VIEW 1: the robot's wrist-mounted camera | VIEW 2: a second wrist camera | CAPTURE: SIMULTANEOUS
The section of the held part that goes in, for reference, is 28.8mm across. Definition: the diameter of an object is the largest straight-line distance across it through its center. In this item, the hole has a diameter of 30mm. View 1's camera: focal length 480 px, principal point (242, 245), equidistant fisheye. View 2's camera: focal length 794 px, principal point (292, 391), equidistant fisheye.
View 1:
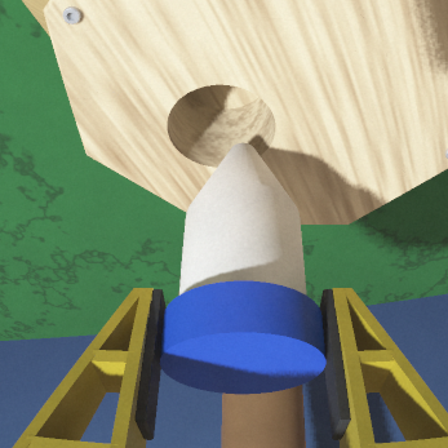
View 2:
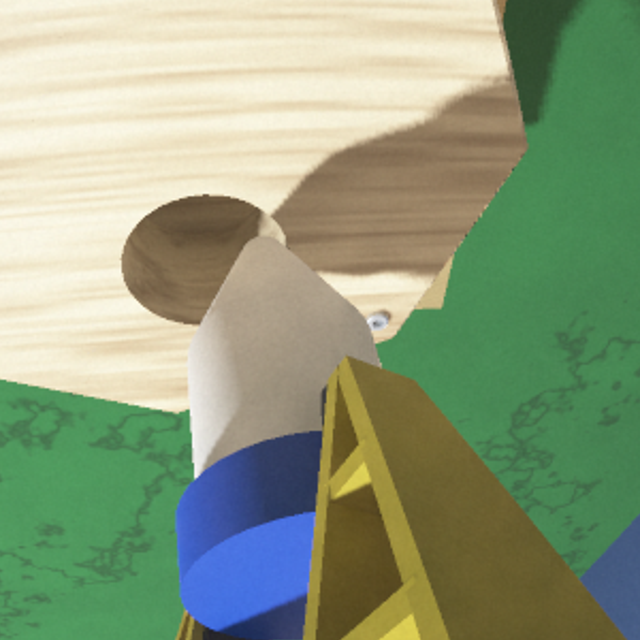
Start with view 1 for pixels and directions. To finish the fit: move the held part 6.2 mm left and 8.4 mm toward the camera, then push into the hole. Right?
Yes. It's already straight, so go ahead.
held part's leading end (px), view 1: (242, 152)
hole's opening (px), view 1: (221, 129)
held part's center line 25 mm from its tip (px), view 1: (242, 219)
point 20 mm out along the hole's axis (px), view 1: (218, 181)
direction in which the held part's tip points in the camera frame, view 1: [0.00, -0.81, 0.59]
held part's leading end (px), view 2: (262, 252)
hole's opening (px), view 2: (205, 264)
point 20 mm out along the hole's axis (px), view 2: (212, 343)
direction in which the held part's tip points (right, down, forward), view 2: [-0.13, -0.75, 0.65]
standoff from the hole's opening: 0.2 mm
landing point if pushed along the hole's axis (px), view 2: (262, 251)
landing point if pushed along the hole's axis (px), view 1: (242, 151)

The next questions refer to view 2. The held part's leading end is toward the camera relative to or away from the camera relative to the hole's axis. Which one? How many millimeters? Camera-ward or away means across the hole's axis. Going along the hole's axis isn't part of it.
1.2 mm toward

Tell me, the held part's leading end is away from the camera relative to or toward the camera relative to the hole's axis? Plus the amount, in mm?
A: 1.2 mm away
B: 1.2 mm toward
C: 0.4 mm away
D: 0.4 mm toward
B
